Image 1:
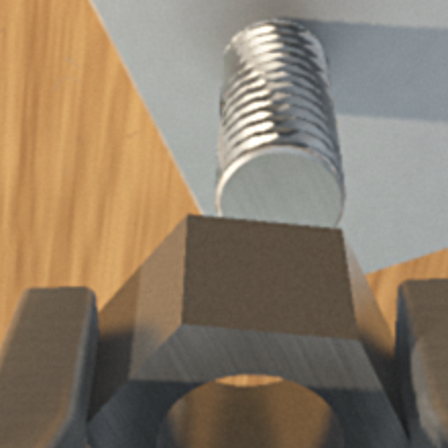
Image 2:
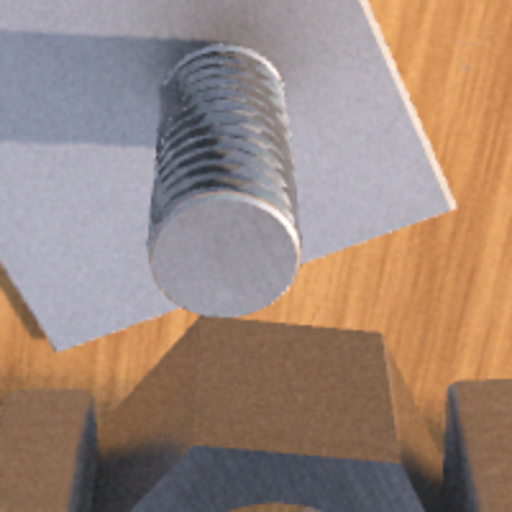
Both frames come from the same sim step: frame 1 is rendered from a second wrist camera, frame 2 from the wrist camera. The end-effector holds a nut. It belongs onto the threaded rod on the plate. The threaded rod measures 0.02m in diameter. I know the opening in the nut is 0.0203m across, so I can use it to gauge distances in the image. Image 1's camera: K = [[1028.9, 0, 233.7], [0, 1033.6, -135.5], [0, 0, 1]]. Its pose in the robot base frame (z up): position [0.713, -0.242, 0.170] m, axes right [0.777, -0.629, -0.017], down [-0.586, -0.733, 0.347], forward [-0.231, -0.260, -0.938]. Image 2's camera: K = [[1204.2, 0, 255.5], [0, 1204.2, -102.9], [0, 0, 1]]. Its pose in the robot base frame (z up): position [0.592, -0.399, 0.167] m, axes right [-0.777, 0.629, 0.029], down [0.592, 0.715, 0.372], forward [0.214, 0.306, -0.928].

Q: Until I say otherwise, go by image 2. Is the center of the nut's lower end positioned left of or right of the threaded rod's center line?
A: Right
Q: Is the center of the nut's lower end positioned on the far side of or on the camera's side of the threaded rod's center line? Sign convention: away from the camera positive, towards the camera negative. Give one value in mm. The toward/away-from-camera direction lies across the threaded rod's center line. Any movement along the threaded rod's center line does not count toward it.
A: 3.0
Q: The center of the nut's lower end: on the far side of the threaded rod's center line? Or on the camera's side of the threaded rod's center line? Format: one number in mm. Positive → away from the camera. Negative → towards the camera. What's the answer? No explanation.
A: 3.0
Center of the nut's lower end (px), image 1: (247, 323)
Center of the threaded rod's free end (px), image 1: (280, 203)
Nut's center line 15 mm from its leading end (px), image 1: (250, 429)
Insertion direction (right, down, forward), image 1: [0.02, -0.35, 0.94]
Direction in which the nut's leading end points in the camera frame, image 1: [-0.01, -0.36, 0.93]
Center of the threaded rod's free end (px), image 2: (224, 260)
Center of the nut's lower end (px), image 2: (271, 442)
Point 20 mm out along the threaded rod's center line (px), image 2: (225, 378)
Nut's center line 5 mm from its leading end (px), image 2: (272, 480)
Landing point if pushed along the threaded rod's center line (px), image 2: (262, 277)
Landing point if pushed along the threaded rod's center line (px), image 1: (248, 187)
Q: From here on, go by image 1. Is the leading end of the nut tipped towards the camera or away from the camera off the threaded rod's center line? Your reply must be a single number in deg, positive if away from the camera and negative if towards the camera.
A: -1
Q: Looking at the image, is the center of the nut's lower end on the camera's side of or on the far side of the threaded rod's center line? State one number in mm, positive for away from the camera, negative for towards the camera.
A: -3.0
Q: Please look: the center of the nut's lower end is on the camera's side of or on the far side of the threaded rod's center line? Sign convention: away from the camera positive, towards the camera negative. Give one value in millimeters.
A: -3.0
